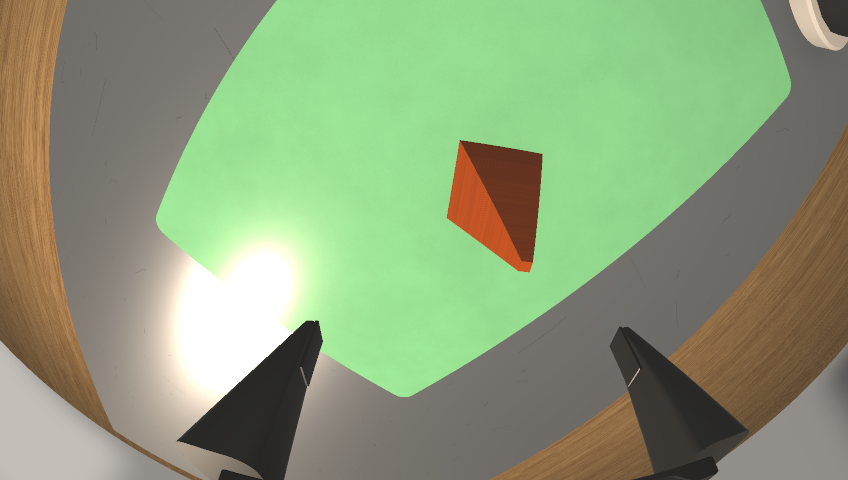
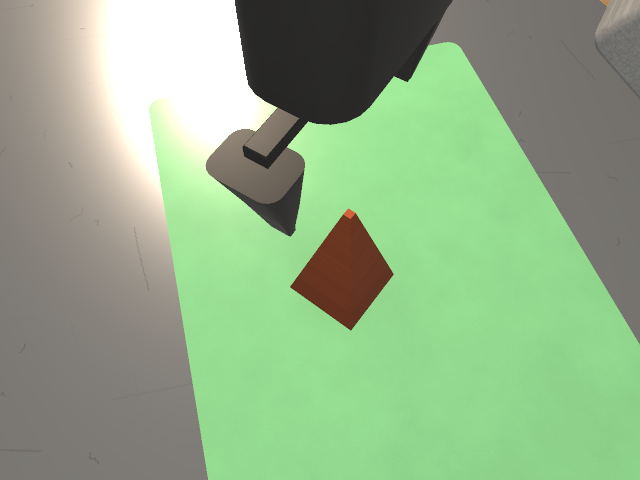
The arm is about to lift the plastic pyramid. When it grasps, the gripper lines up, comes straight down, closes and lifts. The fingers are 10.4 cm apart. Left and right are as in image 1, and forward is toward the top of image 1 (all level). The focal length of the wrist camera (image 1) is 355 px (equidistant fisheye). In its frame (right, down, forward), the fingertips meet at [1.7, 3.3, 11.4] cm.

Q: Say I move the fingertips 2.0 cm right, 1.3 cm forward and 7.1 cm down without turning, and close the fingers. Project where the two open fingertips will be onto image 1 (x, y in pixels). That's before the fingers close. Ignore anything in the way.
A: [397, 205] and [600, 216]

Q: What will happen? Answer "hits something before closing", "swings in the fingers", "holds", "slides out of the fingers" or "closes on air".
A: holds
